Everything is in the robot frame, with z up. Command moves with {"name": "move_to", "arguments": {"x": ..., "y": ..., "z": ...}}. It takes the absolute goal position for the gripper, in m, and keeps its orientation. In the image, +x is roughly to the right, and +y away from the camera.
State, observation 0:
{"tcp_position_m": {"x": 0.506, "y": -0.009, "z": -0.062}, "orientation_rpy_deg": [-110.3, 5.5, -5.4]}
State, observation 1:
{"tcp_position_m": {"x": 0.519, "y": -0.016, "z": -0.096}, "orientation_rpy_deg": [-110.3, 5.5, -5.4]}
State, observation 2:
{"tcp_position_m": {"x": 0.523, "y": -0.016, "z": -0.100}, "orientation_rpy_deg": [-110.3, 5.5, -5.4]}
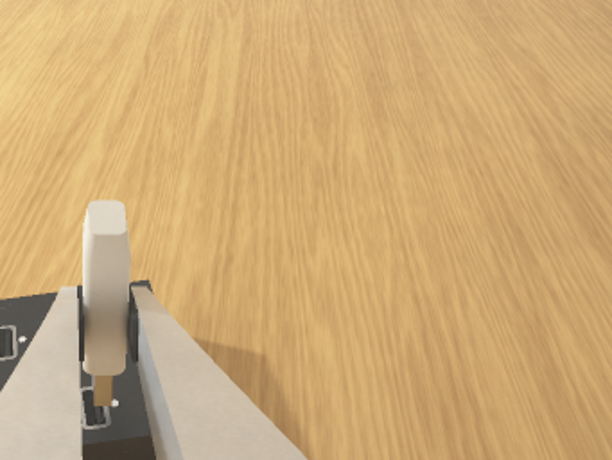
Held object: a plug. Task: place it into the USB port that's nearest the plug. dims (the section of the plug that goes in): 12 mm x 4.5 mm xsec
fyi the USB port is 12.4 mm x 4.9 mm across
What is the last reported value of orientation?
[-110.3, 5.5, -5.4]
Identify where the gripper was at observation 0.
{"x": 0.506, "y": -0.009, "z": -0.062}
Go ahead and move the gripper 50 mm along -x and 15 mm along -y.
{"name": "move_to", "arguments": {"x": 0.473, "y": -0.031, "z": -0.100}}
